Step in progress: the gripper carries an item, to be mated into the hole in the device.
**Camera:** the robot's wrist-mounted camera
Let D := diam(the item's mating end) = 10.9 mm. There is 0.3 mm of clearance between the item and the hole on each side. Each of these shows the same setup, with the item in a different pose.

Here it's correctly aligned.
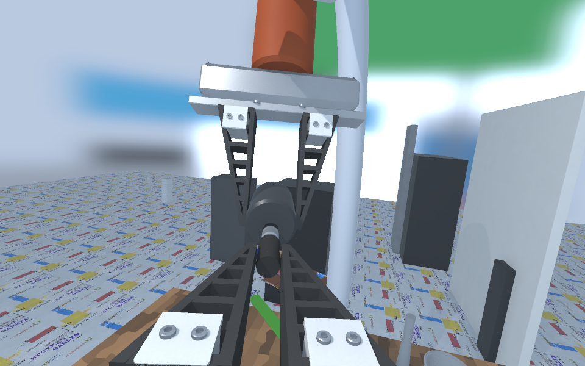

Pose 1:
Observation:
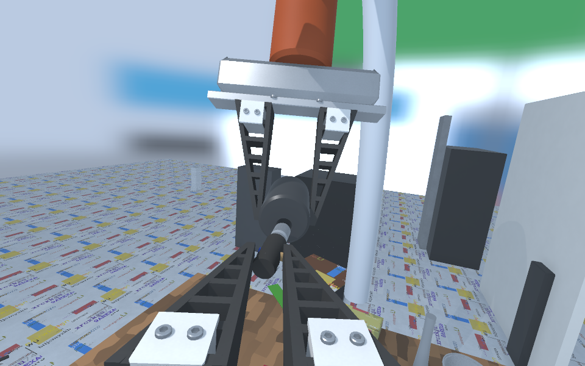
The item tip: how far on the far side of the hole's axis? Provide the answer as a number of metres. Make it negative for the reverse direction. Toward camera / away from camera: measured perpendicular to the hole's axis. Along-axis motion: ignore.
-0.0001
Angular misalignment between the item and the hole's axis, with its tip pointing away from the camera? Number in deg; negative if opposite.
-5
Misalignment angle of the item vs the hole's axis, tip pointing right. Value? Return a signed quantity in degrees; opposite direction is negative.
8

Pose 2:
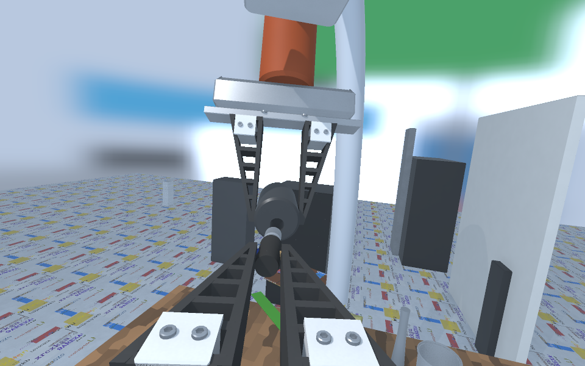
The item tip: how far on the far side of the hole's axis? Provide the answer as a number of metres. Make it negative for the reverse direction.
-0.0041
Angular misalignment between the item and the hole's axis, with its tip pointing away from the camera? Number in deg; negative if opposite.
1
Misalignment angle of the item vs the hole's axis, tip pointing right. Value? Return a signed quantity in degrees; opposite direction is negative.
4
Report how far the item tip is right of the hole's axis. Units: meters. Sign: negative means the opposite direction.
-0.0022

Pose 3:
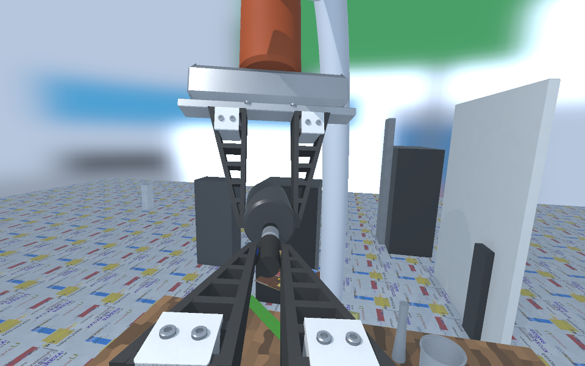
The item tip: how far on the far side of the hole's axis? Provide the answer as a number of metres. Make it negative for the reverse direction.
0.0000
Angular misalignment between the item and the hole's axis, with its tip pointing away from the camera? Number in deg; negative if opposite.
1
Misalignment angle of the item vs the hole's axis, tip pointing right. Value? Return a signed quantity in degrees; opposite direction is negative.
4
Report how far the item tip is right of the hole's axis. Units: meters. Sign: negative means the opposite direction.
0.0000

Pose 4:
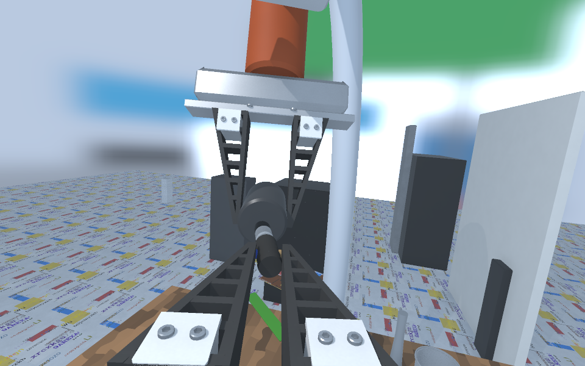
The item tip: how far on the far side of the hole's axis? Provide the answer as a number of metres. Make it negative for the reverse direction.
-0.0023
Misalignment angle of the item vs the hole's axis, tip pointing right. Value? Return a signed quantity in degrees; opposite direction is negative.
-8
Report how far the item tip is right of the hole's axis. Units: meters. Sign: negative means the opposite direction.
0.0009

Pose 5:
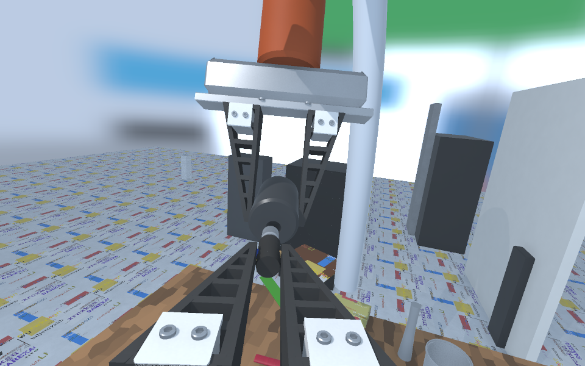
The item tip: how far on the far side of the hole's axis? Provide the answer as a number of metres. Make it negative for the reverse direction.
-0.0010
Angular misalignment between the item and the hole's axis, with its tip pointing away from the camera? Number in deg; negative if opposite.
5
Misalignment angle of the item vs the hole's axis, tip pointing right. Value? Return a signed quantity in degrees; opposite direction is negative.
-3
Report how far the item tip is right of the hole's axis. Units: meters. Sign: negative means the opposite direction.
-0.0013

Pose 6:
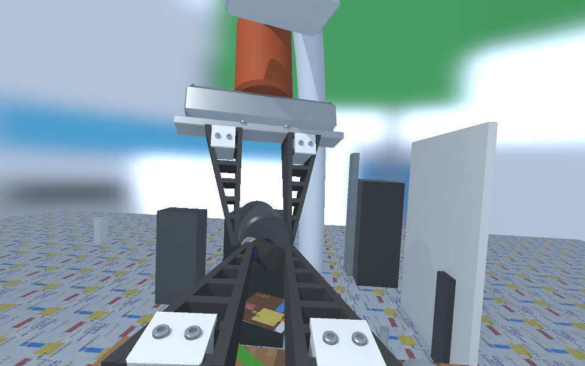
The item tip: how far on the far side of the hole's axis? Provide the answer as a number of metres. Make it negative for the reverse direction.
-0.0067
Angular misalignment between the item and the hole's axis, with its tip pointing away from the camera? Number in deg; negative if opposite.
3
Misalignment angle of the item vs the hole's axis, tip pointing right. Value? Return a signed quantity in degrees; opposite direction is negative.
-15
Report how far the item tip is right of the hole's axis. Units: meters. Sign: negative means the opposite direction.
-0.0107

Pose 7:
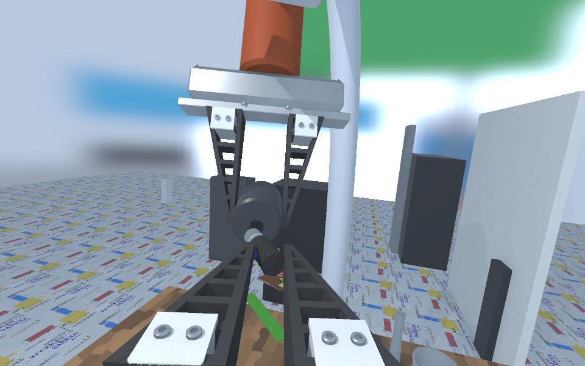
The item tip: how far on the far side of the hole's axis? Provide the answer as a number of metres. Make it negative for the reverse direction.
0.0008
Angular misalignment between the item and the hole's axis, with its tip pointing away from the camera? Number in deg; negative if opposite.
7
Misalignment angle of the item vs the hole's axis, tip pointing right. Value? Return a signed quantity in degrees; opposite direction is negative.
-19
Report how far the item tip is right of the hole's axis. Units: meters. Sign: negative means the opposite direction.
-0.0021
